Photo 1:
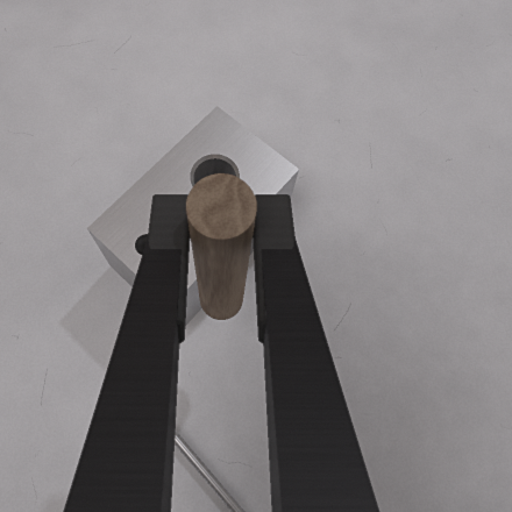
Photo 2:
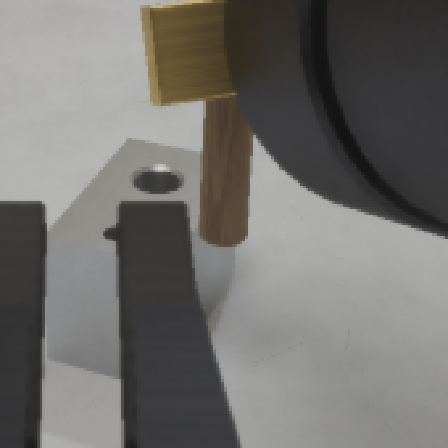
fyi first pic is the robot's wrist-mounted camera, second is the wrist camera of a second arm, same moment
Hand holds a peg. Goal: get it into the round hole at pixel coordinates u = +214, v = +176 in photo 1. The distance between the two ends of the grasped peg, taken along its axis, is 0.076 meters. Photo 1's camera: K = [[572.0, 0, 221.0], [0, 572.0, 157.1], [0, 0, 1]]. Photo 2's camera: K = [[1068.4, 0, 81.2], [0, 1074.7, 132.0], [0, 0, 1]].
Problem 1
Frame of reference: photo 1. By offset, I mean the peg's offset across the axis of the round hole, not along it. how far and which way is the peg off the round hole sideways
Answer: 1.5 mm right

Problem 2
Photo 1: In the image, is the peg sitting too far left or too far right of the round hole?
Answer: Right

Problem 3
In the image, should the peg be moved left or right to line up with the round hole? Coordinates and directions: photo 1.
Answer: Left

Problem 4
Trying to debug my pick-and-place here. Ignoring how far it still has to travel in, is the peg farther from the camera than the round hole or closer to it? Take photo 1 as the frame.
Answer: Closer

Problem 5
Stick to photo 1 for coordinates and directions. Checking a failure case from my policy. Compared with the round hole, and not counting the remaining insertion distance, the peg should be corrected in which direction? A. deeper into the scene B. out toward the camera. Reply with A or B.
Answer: A

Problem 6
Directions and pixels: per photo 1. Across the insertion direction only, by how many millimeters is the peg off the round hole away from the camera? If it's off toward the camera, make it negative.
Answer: -44.8 mm
